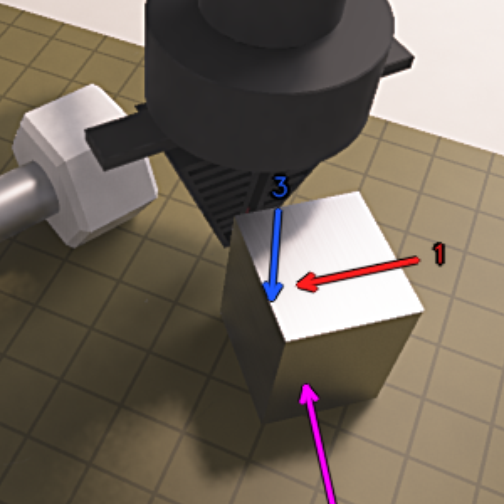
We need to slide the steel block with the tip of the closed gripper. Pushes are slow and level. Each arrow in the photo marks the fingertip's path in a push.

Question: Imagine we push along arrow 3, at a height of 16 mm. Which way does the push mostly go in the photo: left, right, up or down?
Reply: down

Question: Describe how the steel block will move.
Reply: It slides, and turns counterclockwise by about 10° (seen from above).
